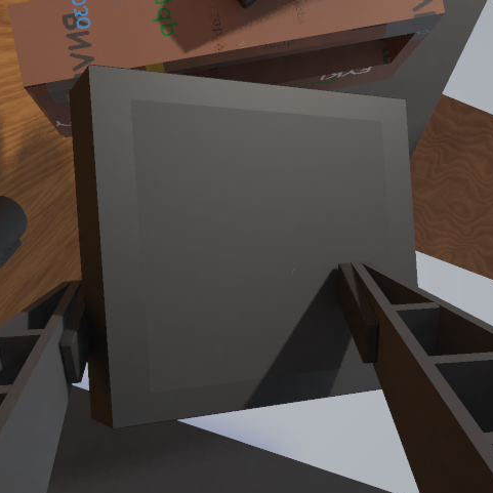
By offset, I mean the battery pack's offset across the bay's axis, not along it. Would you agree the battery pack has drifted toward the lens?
Yes

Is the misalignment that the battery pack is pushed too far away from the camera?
No

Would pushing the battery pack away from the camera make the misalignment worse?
No

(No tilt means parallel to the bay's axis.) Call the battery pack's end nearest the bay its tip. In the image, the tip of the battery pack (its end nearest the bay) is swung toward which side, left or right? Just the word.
right

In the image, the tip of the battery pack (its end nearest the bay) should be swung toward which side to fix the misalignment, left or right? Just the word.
left

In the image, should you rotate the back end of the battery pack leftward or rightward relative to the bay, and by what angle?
Rightward, 7°

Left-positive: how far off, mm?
-1 mm
